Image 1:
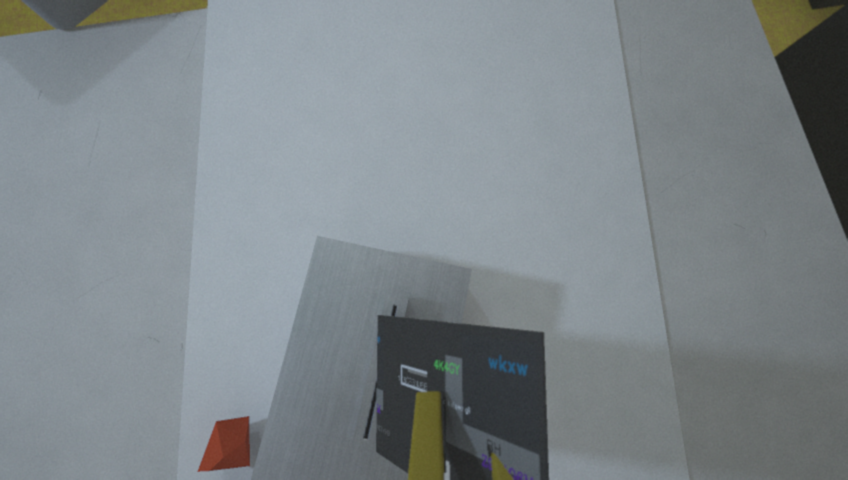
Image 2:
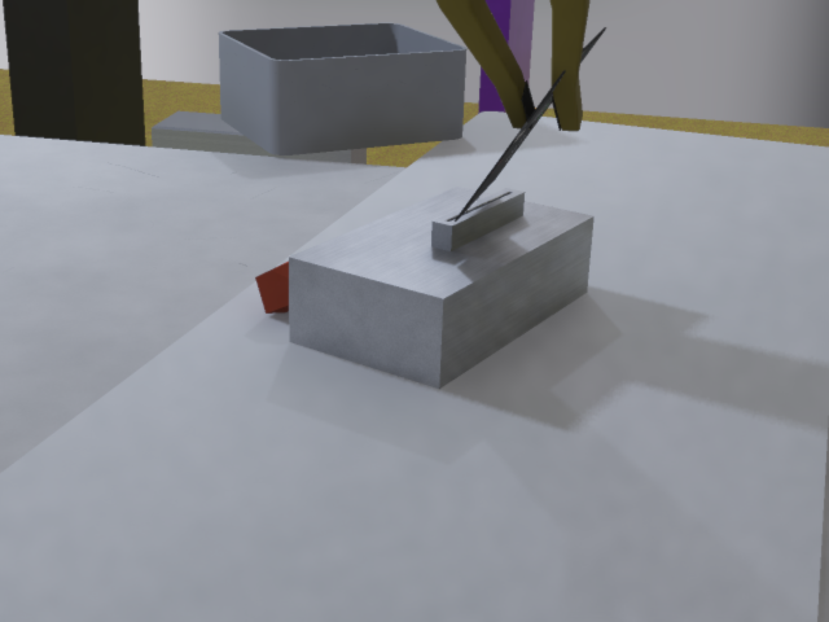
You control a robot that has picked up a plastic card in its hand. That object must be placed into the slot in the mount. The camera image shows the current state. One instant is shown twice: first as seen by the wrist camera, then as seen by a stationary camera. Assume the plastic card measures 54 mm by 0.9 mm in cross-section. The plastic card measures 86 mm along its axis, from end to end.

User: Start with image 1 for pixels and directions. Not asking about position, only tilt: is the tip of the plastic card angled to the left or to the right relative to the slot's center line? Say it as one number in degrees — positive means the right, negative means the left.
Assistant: -32
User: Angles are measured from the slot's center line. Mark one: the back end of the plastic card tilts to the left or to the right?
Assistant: right
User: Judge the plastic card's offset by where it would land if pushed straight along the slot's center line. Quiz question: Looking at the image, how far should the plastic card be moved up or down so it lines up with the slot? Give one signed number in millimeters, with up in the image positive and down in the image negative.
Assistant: +4.2 mm
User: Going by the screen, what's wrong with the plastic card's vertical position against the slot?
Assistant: It's low
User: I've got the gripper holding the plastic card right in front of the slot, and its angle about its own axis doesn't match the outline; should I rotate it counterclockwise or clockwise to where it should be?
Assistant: Rotate it 14° clockwise.
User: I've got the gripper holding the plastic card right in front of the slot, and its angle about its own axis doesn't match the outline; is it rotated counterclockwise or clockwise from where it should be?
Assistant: It's rotated 14° counterclockwise from where it should be.
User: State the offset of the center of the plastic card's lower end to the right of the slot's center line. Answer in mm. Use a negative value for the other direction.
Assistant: -1.0
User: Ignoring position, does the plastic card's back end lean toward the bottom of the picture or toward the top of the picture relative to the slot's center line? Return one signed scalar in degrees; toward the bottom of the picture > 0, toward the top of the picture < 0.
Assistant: 4
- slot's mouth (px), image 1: [380, 370]
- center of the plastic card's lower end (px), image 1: [377, 381]
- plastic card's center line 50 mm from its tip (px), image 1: [453, 411]
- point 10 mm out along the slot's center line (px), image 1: [379, 372]
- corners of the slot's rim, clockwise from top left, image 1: [393, 306], [396, 307], [367, 437], [364, 436]
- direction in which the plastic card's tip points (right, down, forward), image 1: [-0.56, 0.10, 0.82]
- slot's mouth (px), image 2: [480, 205]
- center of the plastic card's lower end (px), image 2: [475, 199]
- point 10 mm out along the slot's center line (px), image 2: [481, 183]
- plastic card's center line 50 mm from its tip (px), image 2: [539, 112]
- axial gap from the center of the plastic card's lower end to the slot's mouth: 3.9 mm
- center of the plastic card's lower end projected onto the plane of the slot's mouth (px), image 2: [475, 208]
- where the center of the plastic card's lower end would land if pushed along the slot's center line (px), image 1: [378, 380]
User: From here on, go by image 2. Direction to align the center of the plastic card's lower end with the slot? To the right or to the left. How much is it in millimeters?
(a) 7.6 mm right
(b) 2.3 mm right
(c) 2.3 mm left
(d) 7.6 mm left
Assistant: b
